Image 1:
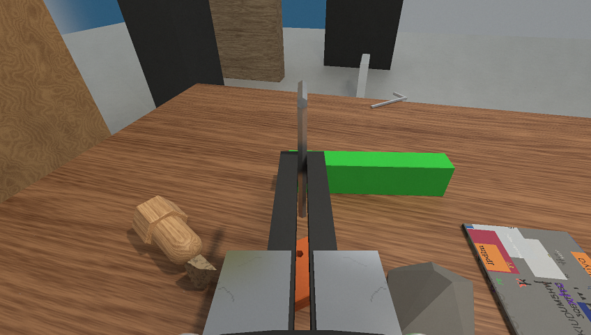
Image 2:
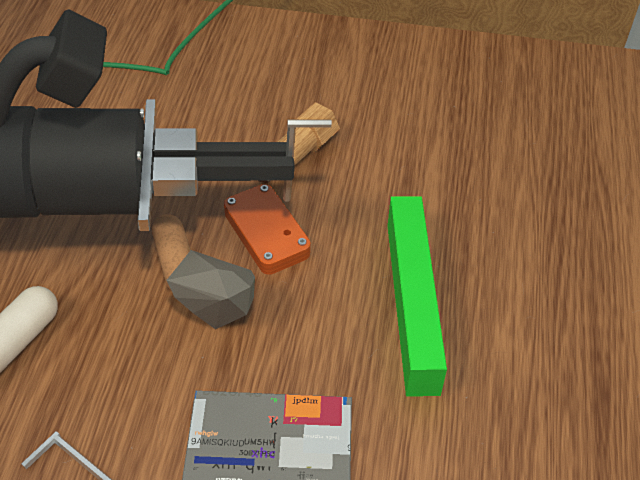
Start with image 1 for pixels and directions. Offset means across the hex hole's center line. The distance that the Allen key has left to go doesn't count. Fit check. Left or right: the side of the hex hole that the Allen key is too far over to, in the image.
Right
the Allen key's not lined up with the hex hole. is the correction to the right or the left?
to the left
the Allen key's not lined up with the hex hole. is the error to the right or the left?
to the right
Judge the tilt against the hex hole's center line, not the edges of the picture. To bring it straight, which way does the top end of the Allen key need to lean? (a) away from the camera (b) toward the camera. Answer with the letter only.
b
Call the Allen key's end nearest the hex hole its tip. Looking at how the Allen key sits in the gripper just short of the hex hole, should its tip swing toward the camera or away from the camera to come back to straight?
Its tip should swing 3° away from the camera.
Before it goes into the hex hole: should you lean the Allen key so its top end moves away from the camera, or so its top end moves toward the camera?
toward
